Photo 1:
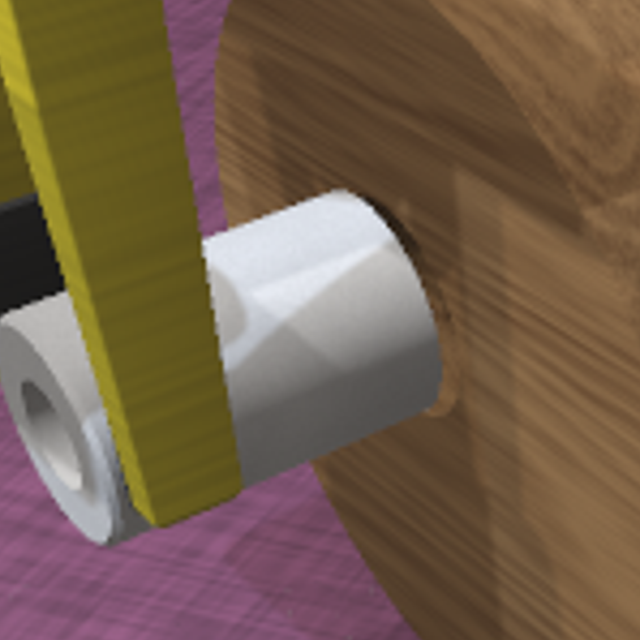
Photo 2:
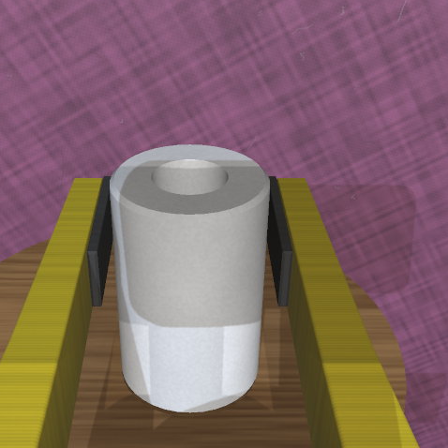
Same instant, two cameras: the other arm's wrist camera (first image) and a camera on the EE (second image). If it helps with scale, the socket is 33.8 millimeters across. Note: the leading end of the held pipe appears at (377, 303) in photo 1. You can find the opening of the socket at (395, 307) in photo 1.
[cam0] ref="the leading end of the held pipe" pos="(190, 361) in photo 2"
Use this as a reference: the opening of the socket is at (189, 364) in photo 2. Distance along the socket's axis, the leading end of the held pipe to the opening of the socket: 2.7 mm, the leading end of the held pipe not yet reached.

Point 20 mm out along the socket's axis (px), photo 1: (275, 354)
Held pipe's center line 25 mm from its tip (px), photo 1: (225, 365)
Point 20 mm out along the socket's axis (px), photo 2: (189, 302)
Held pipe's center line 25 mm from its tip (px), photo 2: (189, 279)
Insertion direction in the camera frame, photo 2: [0.00, 0.85, 0.52]
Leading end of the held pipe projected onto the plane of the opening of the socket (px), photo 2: (190, 369)
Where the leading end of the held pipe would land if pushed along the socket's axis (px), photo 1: (393, 297)
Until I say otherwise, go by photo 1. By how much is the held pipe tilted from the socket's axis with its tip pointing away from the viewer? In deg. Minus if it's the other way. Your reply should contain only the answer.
0
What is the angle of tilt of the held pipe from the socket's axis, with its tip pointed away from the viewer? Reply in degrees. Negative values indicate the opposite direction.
0
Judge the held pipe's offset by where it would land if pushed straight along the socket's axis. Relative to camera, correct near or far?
Far
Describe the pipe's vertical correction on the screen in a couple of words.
Move it down
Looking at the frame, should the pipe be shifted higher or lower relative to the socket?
Lower
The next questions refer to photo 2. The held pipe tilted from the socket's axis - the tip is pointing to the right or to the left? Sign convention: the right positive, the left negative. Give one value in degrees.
0
